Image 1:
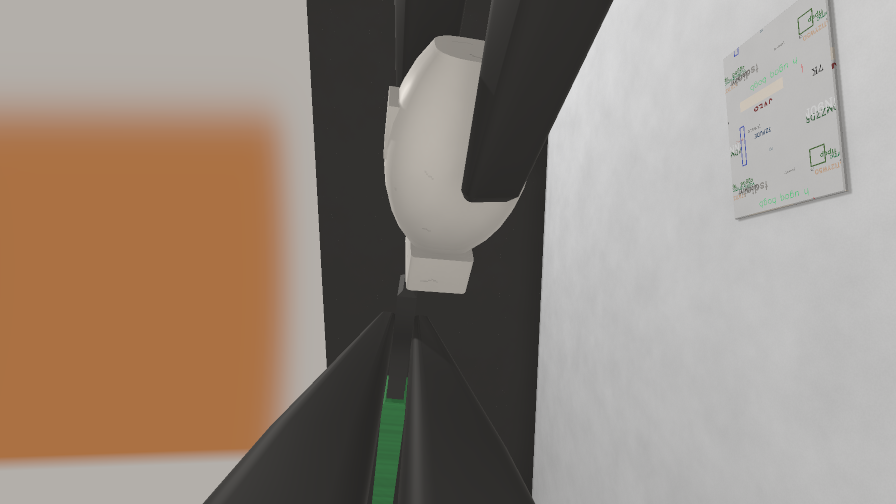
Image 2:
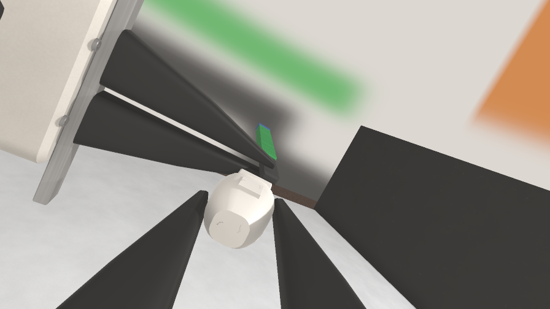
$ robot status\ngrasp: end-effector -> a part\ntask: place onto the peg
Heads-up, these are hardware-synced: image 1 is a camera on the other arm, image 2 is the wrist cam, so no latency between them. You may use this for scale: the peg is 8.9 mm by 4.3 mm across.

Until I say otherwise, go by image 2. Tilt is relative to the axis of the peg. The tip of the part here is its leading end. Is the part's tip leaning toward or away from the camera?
It's leaning away from the camera.
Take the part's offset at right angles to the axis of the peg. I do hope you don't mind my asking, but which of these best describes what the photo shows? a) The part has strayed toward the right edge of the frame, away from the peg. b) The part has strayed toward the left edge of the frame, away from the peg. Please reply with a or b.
b
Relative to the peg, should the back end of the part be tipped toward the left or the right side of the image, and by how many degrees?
Toward the right side, 9 degrees
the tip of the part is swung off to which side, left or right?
right
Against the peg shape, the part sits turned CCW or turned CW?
CCW
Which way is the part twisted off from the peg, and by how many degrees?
Counterclockwise, 6°
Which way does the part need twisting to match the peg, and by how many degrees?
Clockwise, 6°
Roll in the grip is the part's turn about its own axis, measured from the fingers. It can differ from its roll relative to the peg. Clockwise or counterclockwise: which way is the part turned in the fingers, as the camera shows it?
clockwise
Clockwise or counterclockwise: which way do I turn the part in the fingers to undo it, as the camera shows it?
counterclockwise
